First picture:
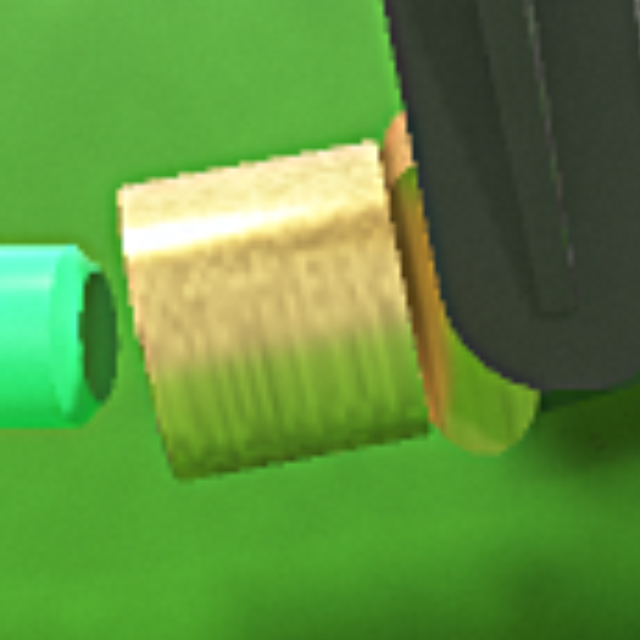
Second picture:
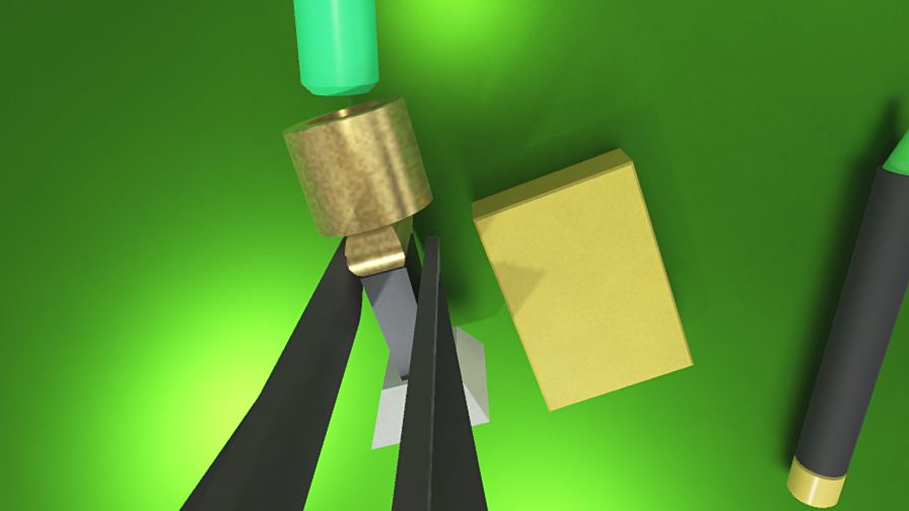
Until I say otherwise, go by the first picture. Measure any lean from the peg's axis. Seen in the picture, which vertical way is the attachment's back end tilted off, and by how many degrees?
Up, 9°
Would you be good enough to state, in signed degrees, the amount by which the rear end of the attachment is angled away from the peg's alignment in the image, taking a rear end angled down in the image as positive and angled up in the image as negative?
-9°
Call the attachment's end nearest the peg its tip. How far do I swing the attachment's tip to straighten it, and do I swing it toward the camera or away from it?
12°, away from the camera
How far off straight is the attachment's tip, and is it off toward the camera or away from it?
12°, toward the camera
